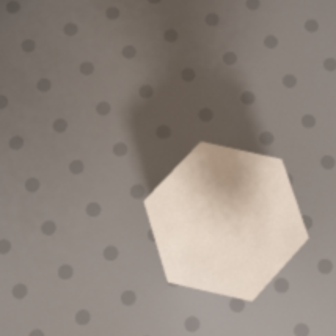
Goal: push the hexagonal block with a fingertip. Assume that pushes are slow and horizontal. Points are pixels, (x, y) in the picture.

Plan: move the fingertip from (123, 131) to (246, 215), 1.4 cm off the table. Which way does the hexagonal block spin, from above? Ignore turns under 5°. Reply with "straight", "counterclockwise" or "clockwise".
clockwise
